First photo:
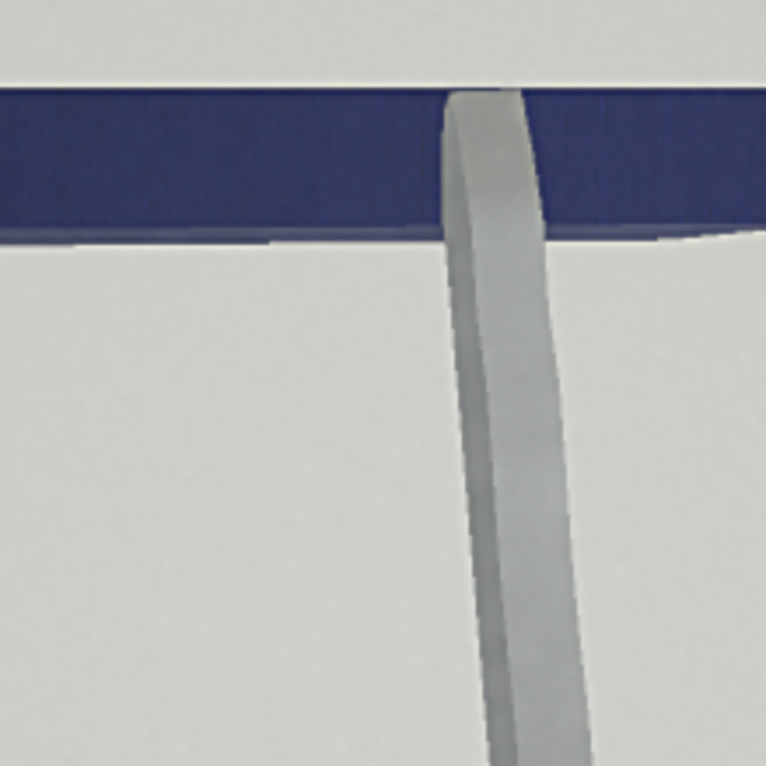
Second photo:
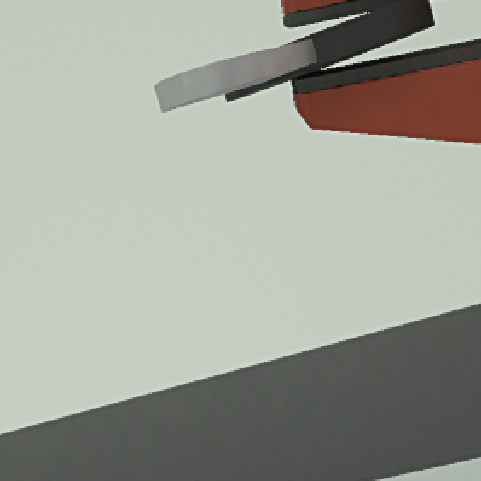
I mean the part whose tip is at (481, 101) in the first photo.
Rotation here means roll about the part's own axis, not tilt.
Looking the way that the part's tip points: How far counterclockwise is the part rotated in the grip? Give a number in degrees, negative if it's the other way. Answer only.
-10.2
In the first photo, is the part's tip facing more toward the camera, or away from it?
away
